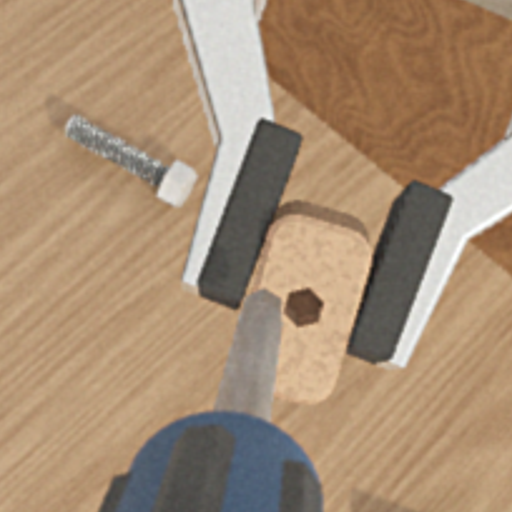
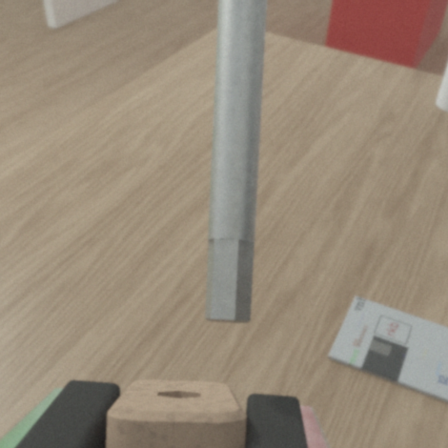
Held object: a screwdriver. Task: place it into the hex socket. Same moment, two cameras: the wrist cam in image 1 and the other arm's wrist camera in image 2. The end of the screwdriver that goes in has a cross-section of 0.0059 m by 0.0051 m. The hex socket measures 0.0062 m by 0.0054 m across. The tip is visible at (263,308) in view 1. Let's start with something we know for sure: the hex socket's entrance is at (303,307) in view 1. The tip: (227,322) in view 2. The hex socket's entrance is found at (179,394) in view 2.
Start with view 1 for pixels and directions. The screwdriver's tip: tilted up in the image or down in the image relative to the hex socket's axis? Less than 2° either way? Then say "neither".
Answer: neither
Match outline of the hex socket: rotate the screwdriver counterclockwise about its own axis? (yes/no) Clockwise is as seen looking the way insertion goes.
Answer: No
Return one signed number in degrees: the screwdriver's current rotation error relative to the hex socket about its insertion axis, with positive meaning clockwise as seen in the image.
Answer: -13
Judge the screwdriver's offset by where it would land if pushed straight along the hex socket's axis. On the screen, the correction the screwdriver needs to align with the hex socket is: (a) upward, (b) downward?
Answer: (b) downward
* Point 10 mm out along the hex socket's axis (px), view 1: (302,322)
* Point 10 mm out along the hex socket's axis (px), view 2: (182,314)
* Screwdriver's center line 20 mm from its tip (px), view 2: (235,160)
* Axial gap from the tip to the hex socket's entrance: 9 mm
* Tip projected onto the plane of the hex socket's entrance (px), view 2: (223,396)
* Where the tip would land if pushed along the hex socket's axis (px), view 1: (266,294)
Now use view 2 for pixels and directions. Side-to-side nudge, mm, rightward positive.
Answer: -6 mm
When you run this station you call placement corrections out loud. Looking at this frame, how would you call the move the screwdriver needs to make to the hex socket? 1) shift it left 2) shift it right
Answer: 1
